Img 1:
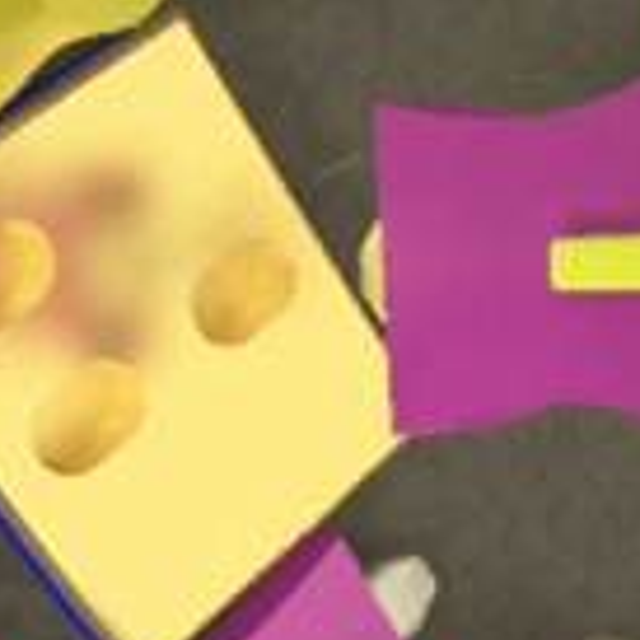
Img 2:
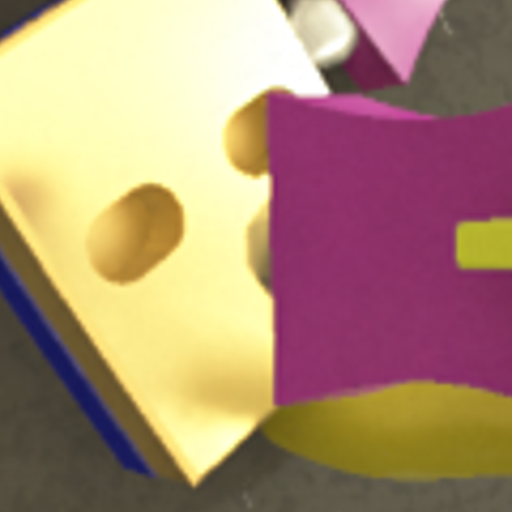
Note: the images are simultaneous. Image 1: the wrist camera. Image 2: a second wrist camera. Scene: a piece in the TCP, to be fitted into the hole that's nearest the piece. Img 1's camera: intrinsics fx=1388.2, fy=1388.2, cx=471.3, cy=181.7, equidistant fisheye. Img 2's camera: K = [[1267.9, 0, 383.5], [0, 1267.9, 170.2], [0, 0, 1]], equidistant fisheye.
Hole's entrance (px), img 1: (244, 292)
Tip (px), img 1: (379, 271)
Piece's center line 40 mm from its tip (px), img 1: (542, 259)
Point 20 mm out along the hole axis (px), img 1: (299, 293)
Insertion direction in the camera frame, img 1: [-0.59, 0.05, 0.81]
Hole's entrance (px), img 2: (136, 233)
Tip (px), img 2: (260, 246)
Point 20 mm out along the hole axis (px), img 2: (186, 229)
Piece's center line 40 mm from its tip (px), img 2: (426, 249)
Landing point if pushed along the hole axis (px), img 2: (137, 252)
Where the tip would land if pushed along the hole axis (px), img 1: (244, 270)

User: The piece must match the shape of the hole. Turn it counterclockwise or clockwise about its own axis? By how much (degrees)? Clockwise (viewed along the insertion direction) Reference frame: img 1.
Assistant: Clockwise, 56.5 degrees

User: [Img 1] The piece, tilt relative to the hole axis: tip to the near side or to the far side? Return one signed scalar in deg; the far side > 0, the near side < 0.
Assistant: 1.9

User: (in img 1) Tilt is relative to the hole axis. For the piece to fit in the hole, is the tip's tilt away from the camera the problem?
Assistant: Yes

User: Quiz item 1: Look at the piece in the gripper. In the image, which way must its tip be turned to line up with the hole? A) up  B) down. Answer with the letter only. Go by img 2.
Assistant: B

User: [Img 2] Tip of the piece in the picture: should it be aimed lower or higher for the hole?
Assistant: lower
